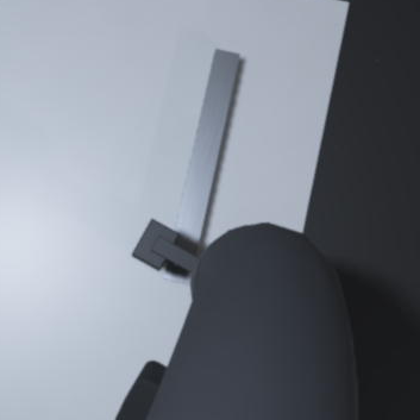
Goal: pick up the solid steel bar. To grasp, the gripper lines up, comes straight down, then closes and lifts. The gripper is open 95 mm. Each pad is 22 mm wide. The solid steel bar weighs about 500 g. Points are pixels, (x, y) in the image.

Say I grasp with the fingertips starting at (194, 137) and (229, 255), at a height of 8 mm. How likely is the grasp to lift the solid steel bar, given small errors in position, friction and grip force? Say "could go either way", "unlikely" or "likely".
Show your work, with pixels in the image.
Way in: a finger hits the solid steel bar at (205, 126).
Answer: unlikely
